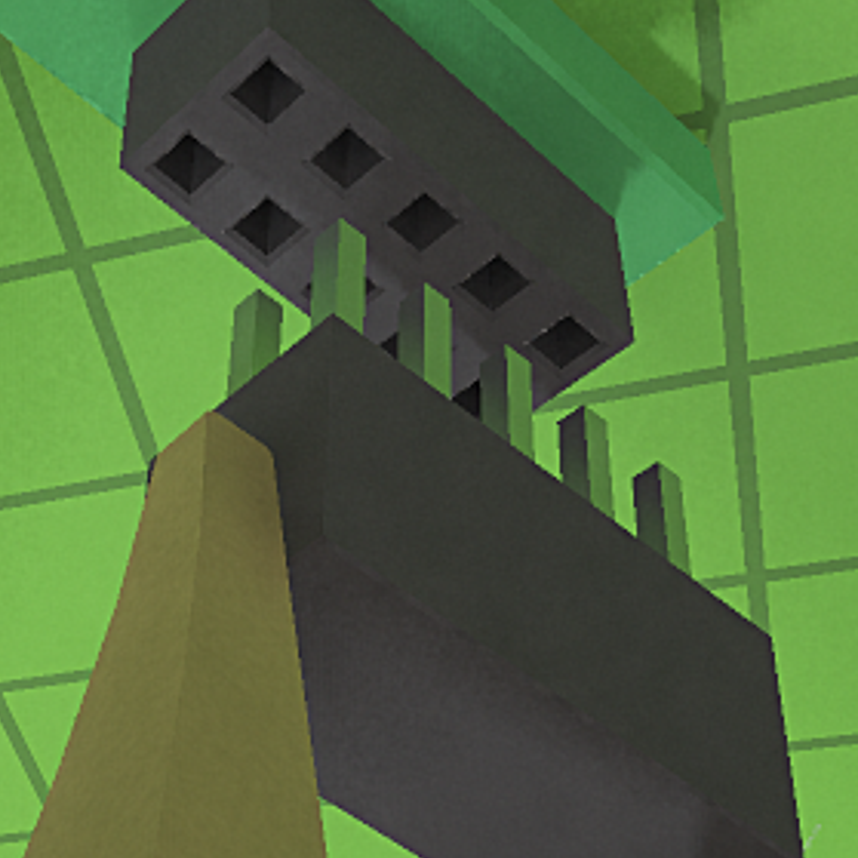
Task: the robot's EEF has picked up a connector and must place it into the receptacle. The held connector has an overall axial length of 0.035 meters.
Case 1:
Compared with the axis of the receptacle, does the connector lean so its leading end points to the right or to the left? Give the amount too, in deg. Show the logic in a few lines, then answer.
Leading end at (461, 394)
30 mm back along its center line: (467, 715)
If it were straight, that would be at (483, 706)
The difference has a component of 16.0 px to the left
At about 16.65 px/mm, that's 16.0 / 16.65 = 1.0 mm
Its tail end leans asin(1.0 / 30) = 2° that way, so its leading end points to the right
Final answer: 2° right
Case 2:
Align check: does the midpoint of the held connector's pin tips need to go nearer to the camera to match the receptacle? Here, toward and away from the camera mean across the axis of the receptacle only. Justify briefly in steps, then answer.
Leading end at (461, 394), receptacle at (381, 259)
Gap along the axis ≈ 11.5 mm
Pushed straight in, it lands at (454, 296)
Its miss has a component of 44.1 px further from the camera
Scale that way ≈ 10.81 px/mm
Offset = 44.1 / 10.81 = 4.1 mm
Final answer: yes
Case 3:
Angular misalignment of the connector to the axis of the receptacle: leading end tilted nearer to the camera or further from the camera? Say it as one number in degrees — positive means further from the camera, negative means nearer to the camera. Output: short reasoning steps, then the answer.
Leading end at (461, 394)
30 mm back along its center line: (467, 715)
If it were straight, that would be at (483, 706)
The difference has a component of 8.5 px further from the camera
At about 10.55 px/mm, that's 8.5 / 10.55 = 0.8 mm
Its tail end leans asin(0.8 / 30) = 2° that way, so its leading end points nearer to the camera
Final answer: -2
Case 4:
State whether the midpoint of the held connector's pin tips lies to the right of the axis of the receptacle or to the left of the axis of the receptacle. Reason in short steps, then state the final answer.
Leading end at (461, 394), receptacle at (381, 259)
Gap along the axis ≈ 11.5 mm
Pushed straight in, it lands at (454, 296)
Its miss has a component of 71.2 px to the right
Scale that way ≈ 13.7 px/mm
Offset = 71.2 / 13.7 = 5.2 mm
Final answer: right
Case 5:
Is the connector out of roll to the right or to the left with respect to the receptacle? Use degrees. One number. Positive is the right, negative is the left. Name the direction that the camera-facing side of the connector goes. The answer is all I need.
-2
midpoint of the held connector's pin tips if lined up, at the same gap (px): (384, 356)
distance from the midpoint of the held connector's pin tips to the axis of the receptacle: 6.6 mm
